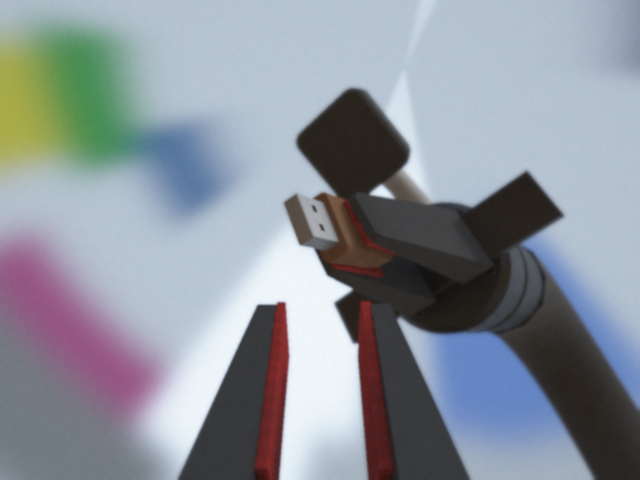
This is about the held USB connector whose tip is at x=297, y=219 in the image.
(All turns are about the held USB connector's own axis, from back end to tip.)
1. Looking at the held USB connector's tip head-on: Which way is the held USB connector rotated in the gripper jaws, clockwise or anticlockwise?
clockwise

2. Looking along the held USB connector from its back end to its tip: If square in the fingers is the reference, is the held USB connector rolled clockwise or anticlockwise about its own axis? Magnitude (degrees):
anticlockwise, 6.6°
